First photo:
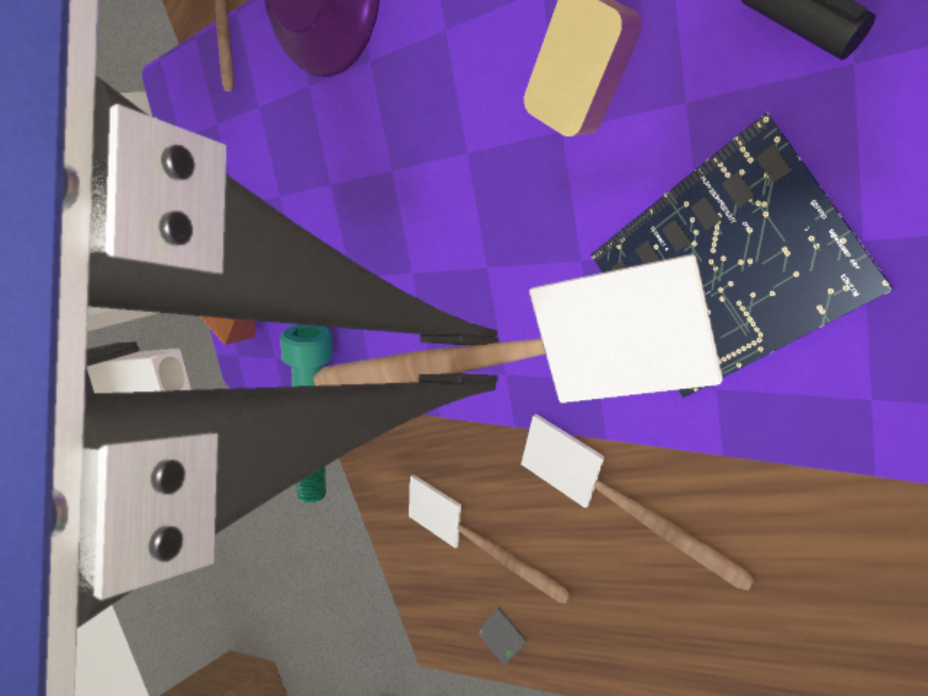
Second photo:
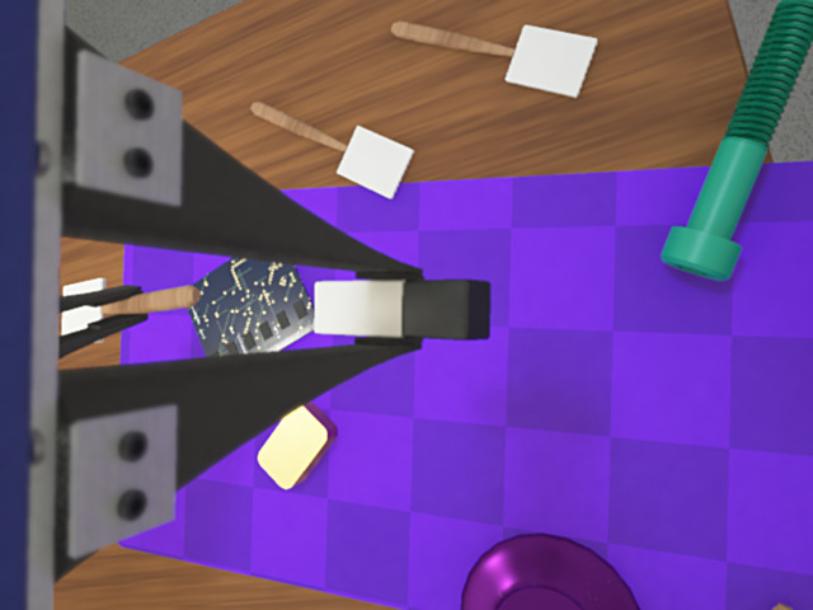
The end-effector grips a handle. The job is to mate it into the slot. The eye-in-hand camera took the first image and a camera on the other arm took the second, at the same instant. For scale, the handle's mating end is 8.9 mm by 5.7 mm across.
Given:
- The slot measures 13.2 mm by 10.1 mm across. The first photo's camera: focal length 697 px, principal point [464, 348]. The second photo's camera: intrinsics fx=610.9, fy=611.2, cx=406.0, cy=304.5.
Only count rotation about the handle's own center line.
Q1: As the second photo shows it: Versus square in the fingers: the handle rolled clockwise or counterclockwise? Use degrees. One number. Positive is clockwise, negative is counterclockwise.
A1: +20.5

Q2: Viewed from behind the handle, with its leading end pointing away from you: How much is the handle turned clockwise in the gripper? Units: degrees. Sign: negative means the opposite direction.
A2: -20.5

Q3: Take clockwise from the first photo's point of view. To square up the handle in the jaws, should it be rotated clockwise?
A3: Yes

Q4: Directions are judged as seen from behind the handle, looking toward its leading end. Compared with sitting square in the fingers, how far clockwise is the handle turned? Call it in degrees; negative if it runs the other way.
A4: -20.5
